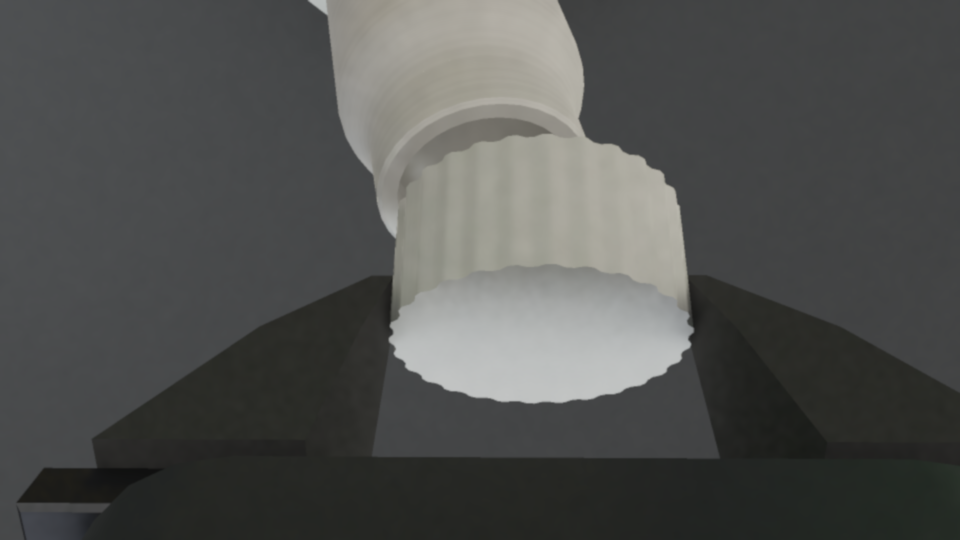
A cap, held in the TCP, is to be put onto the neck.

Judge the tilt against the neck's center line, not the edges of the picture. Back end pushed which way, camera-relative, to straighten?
Toward the camera.
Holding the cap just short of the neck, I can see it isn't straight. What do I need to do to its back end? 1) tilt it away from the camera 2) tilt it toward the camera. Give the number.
2
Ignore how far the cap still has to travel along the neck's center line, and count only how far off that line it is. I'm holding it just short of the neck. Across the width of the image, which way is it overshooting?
To the right.
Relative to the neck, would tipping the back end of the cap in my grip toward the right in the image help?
Yes
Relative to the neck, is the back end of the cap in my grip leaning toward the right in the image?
No
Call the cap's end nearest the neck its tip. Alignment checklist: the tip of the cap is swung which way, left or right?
right
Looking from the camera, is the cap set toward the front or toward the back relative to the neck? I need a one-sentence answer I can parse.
It is set toward the front.
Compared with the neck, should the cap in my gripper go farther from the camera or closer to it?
It should go farther from the camera.
